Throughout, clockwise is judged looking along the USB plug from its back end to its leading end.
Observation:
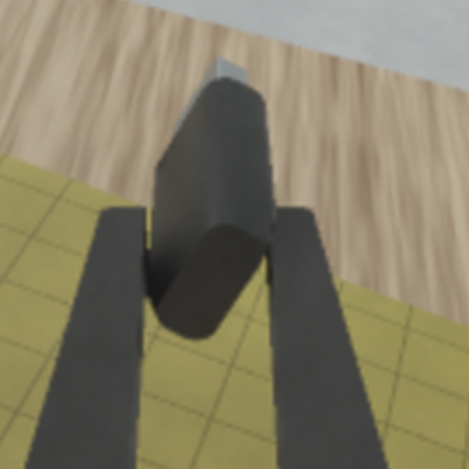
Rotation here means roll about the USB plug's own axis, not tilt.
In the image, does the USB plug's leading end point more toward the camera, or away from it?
Away
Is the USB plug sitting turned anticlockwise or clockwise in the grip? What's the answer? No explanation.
Clockwise
